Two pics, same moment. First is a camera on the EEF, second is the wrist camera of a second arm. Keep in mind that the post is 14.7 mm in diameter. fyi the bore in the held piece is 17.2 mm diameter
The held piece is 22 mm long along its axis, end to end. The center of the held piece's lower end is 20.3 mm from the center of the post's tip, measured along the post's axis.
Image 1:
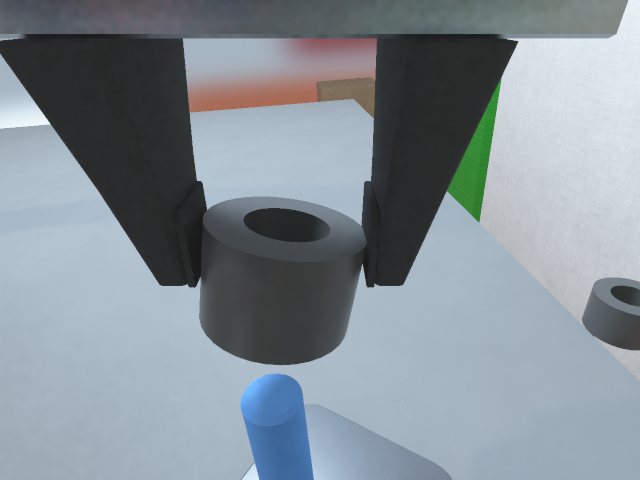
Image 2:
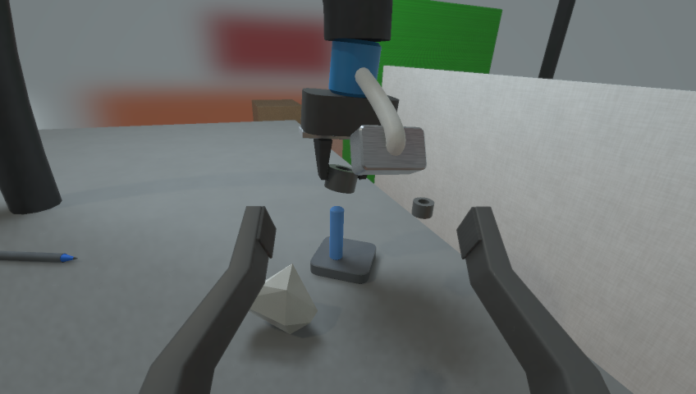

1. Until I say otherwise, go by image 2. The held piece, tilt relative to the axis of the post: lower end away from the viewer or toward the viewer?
toward

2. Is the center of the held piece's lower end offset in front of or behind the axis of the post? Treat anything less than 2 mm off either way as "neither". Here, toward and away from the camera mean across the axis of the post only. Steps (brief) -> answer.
Image 2: lower end at [339, 188], post at [337, 208]
Image 1: lower end at [275, 314], post at [271, 394]
Let g be the gap along the axis, d the offset away from image 2's camera, and s the offset to the right in image 2
s ≈ 1.6 mm
In image 2 it looks 20.5 mm out along the axis: 0.89 g + 0.45 d = 20.5
In image 1 it looks 4.2 mm across the axis (right is positive): 0.53 d + 0.85 s = 4.2
Solving: g = 20.3 mm, d = 5.4 mm
Answer: behind

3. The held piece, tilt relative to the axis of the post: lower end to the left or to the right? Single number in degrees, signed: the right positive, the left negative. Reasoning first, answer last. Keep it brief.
Lower end at [339, 188]
20 mm back along its center line: [343, 169]
If it were straight, that would be at [339, 170]
The difference has a component of 3.7 px to the right
At about 0.99 px/mm, that's 3.7 / 0.99 = 3.7 mm
Its upper end leans asin(3.7 / 20) = 11° that way, so its lower end points to the left
Answer: -11

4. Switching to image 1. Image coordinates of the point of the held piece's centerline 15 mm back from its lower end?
[283, 253]

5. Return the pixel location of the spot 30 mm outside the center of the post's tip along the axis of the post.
[251, 292]

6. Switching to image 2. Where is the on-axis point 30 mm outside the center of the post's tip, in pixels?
[337, 181]

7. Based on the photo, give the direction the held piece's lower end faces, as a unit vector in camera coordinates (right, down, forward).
[-0.22, 0.94, 0.26]

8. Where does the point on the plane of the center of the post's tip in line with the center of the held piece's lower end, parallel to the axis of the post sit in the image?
[338, 206]

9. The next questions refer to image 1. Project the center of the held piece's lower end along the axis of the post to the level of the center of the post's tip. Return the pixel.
[285, 378]

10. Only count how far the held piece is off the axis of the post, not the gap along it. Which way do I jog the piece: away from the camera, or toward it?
toward

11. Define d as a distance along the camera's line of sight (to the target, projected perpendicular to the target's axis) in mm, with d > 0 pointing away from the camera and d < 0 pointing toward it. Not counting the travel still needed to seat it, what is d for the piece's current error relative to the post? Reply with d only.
3.7

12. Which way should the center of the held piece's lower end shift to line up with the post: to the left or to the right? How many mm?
left, 4.0 mm
